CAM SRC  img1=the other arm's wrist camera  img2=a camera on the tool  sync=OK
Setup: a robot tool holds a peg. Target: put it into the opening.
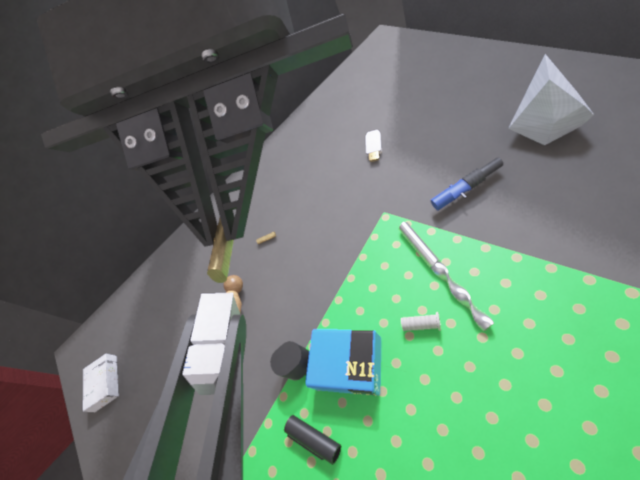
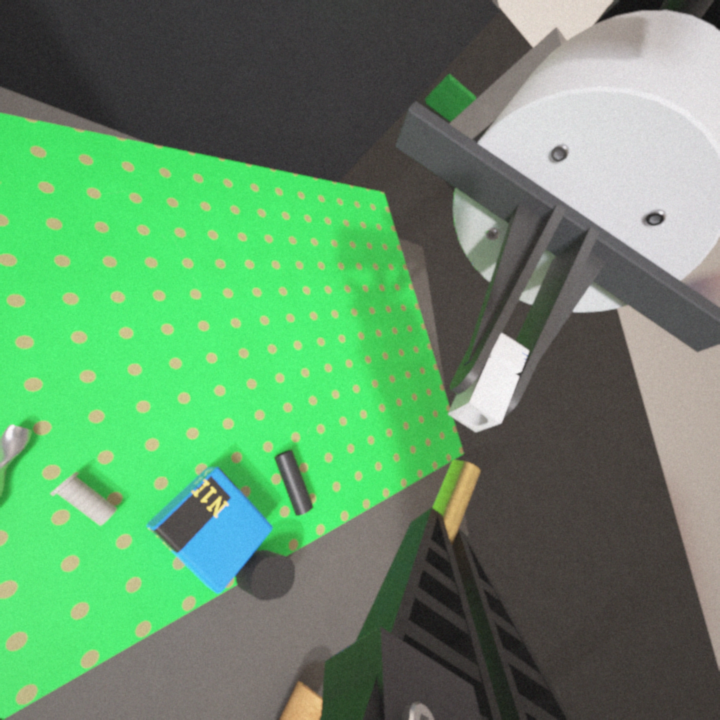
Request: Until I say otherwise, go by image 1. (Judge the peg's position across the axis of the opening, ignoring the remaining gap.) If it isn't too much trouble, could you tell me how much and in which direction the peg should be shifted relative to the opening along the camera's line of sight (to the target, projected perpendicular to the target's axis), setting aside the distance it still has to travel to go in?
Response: 2.0 mm toward the camera

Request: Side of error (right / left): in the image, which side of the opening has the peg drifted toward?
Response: Left
